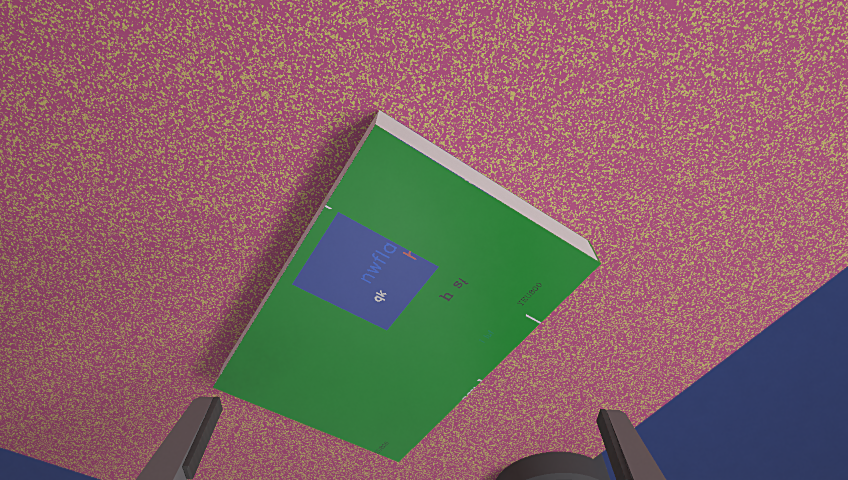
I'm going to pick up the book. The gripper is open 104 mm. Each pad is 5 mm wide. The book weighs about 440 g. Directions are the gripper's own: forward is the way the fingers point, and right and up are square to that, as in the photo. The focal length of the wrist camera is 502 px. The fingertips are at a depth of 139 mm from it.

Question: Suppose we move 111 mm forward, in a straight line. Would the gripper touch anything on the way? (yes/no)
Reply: no

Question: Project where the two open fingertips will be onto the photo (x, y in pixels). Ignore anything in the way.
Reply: [305, 210] and [529, 218]
